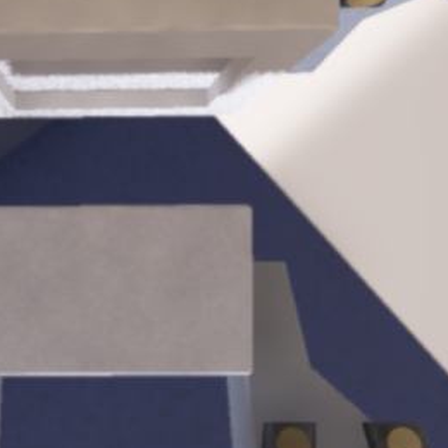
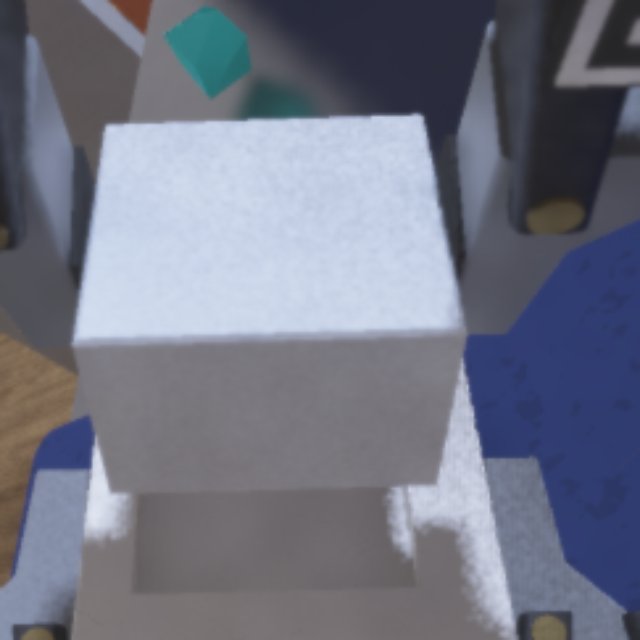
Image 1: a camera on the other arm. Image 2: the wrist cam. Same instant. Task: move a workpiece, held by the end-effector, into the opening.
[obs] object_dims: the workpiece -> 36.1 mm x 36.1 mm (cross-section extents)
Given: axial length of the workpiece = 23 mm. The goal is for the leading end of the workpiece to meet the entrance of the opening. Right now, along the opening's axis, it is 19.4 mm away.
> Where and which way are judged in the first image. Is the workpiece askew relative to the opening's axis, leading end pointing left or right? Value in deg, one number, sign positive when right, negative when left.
0
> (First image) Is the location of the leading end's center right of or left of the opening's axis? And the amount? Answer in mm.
0 mm
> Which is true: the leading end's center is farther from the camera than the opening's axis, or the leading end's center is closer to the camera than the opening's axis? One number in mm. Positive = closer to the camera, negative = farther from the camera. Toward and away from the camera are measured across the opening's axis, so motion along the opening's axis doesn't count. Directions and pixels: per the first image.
0
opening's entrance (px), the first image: [112, 88]
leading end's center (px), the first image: [113, 208]
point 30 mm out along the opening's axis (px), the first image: [113, 272]
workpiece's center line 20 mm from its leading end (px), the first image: [114, 330]
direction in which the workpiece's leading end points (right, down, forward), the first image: [-0.01, -1.00, -0.01]
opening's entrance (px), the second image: [272, 478]
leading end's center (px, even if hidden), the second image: [270, 377]
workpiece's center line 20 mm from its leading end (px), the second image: [266, 237]
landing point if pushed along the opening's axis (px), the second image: [272, 478]
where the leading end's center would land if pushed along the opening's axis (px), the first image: [112, 88]
